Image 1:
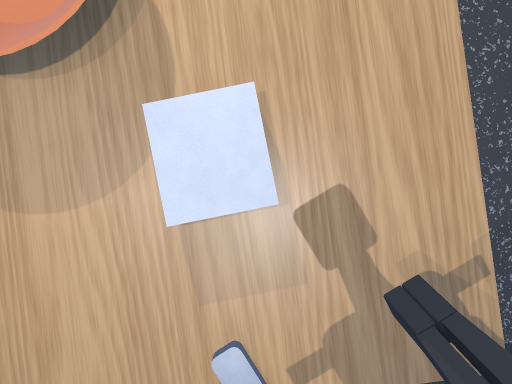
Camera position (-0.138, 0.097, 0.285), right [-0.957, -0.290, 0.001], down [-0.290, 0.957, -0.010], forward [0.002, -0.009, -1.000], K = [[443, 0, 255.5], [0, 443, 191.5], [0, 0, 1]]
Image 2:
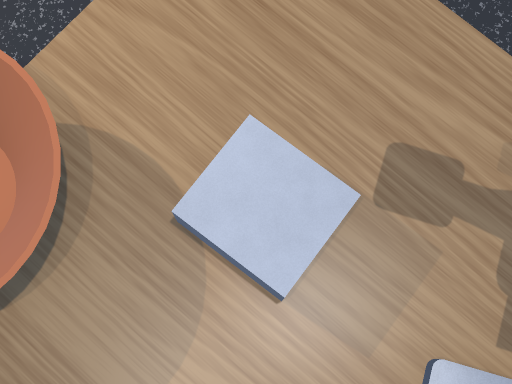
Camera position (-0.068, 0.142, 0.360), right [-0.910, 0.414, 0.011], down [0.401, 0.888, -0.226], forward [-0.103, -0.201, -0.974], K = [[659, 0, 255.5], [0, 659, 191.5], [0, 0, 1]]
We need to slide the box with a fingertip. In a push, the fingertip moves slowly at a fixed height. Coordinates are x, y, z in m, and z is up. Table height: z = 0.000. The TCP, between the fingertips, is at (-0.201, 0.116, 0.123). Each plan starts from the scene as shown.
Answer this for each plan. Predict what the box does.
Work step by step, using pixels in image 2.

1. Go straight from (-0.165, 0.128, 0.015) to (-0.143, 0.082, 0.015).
Center of mass: (265, 208)
Path: (402, 242) to (327, 182)
Looking along the push, its line passes 0.033 m right of the center of mass.
Pushing on the right turns it counterclockwise.
Answer: It slides, and turns counterclockwise by about 20° (seen from above).

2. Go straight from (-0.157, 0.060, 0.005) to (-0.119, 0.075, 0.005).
Center of mass: (265, 208)
Path: (331, 142) to (280, 192)
Looking along the push, its line passes 0.002 m right of the center of mass.
That leaves almost no lever to turn it.
Answer: It slides along with almost no turn.
